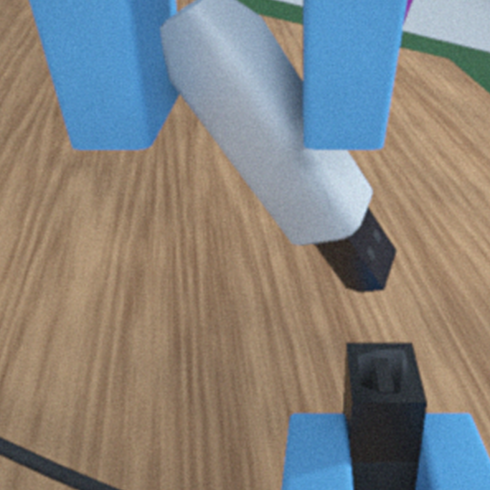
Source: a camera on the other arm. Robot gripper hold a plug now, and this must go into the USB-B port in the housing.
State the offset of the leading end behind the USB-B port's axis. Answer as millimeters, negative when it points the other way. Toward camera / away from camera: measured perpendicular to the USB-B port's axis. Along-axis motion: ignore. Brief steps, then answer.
Leading end at (371, 273), USB-B port at (384, 370)
Gap along the axis ≈ 13.0 mm
Pushed straight in, it lands at (367, 336)
Its miss has a component of 31.0 px away from the viewer
Scale that way ≈ 4.77 px/mm
Offset = 31.0 / 4.77 = 6.5 mm
Answer: +6.5
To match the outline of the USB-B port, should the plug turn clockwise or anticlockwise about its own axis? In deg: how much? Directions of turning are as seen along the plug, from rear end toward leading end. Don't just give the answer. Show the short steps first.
Across its leading end, its midline runs from (351, 275) to (391, 270)
Matched to the USB-B port, that would run from (350, 283) to (392, 263)
So it's rolled about 25° clockwise
Answer: Anticlockwise, 25°
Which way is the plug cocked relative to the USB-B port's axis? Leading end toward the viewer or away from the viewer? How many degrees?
Away, 7°
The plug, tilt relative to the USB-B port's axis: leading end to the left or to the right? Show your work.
Leading end at (371, 273)
30 mm back along its center line: (266, 122)
If it were straight, that would be at (383, 90)
The difference has a component of 113.5 px to the left
At about 7.41 px/mm, that's 113.5 / 7.41 = 15.3 mm
Its rear end leans asin(15.3 / 30) = 31° that way, so its leading end points to the right
Answer: Right
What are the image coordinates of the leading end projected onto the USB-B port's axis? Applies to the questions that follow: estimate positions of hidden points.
(389, 304)
